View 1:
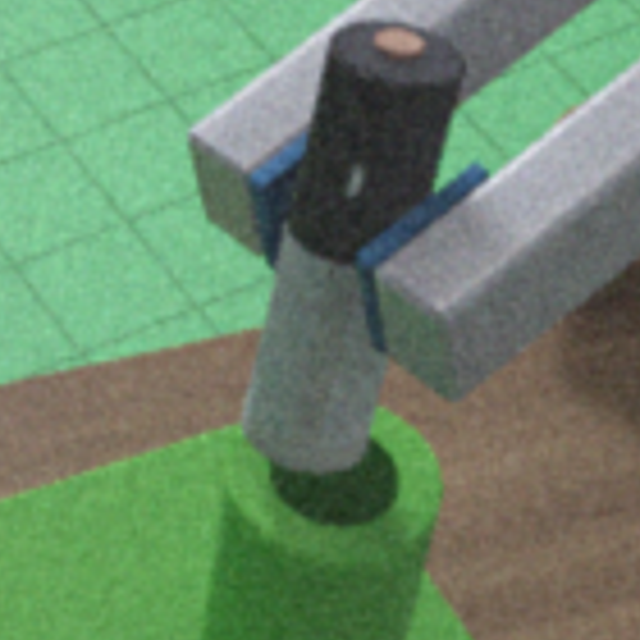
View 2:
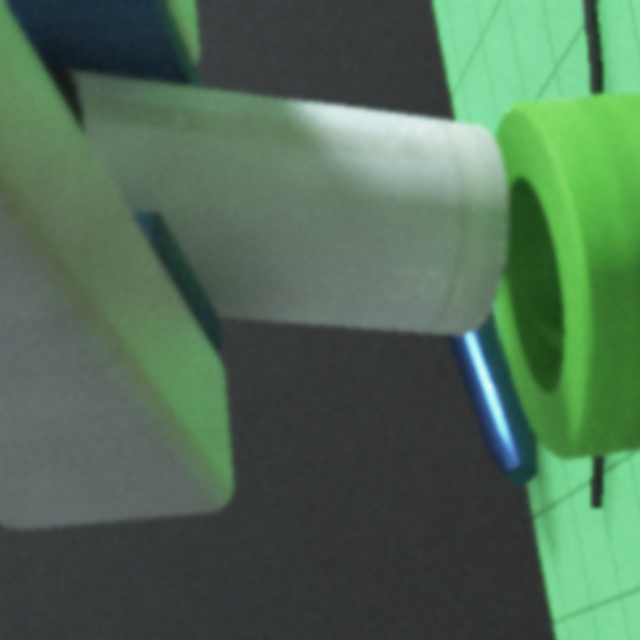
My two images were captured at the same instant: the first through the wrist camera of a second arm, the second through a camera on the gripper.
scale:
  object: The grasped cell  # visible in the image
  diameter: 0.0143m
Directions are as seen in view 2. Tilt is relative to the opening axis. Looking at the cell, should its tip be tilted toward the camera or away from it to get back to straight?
toward
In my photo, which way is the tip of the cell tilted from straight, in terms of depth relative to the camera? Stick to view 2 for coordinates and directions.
Away from the camera
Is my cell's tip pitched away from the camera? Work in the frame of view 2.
Yes.
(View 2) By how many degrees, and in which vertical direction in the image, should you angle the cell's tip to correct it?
11° up
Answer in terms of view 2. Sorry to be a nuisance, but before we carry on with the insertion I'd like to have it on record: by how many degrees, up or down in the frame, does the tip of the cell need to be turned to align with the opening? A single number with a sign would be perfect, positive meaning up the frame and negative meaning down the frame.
+11°
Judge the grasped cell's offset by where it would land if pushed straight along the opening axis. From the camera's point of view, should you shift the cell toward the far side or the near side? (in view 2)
The near side
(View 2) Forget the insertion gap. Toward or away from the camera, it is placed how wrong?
Too far away from the camera
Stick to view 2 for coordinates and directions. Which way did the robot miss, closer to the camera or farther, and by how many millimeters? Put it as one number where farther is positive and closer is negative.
+3 mm
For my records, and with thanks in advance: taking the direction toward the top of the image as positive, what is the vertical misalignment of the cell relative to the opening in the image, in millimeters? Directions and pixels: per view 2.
+4 mm
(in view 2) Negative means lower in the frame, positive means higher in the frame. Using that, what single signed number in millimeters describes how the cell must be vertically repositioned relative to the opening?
-4 mm
